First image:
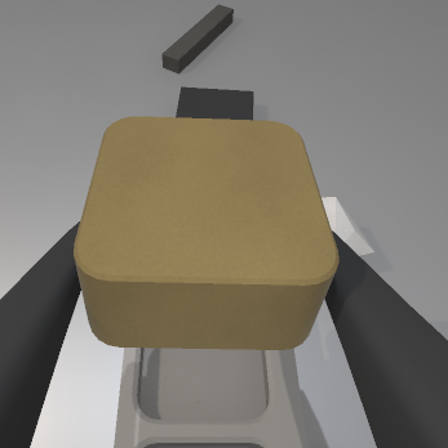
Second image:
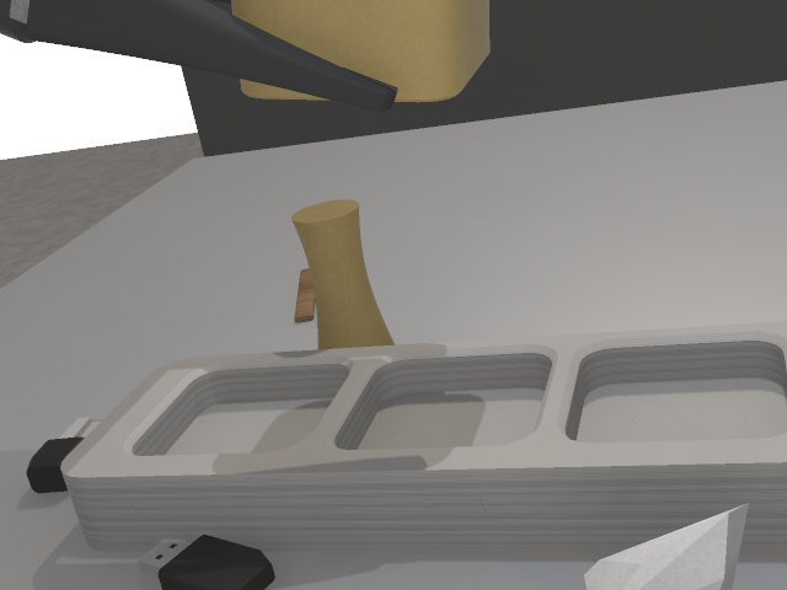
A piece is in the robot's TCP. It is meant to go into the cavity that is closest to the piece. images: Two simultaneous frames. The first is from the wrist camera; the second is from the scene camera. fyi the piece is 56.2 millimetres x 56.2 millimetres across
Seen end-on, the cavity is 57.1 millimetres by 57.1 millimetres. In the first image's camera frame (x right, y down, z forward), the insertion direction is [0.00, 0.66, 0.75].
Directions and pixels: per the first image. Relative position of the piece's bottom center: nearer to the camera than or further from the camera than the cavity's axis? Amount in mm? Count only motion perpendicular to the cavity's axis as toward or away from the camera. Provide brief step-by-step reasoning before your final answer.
The first image: bottom at (199, 254), cavity at (202, 346)
The second image: bottom at (371, 72), cavity at (445, 393)
Let g be the gap along the axis, d the offset away from the first image's camera, and s the offset to the right in the first image
s ≈ -1.8 mm
In the first image it looks 24.3 mm out along the axis: 0.3 g + 0.95 d + 0.01 s = 24.3
In the second image it looks 86.1 mm out along the axis: 0.89 g - 0.15 d - 0.42 s = 86.1
Solving: g = 95.1 mm, d = -4.4 mm
Final answer: Nearer, 4.4 mm
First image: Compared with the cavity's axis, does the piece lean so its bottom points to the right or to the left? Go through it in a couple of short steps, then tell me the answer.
Bottom at (199, 254)
20 mm back along its center line: (203, 206)
If it were straight, that would be at (200, 215)
The difference has a component of 3.0 px to the right
At about 3.92 px/mm, that's 3.0 / 3.92 = 0.8 mm
Its top leans asin(0.8 / 20) = 2° that way, so its bottom points to the left
Final answer: Left
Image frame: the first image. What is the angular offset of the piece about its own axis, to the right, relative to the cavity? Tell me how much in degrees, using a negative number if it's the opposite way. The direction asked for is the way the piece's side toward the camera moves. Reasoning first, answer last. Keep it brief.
Across its bottom, its midline runs from (104, 251) to (294, 256)
Matched to the cavity, that would run from (104, 251) to (294, 256)
So it's rolled about 0°
Final answer: 0
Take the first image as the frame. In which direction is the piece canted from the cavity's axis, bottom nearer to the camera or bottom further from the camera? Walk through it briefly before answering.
If it were straight, the piece would be seen about 28° from end-on
It's seen about 37° from end-on
Its top leans 37 - 28 = 9° further from the camera, so its bottom points nearer to the camera
Final answer: Nearer
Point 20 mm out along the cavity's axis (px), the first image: (203, 331)
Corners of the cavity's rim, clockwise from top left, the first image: (145, 287), (259, 287), (272, 418), (134, 418)
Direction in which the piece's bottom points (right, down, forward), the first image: [-0.04, 0.77, 0.64]
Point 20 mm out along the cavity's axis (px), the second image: (433, 331)
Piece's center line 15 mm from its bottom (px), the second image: (367, 14)
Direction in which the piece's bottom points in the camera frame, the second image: [0.05, 0.90, 0.44]
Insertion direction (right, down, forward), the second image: [0.19, 0.92, 0.35]
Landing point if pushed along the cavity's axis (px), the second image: (433, 391)
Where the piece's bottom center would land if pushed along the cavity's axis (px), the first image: (198, 356)
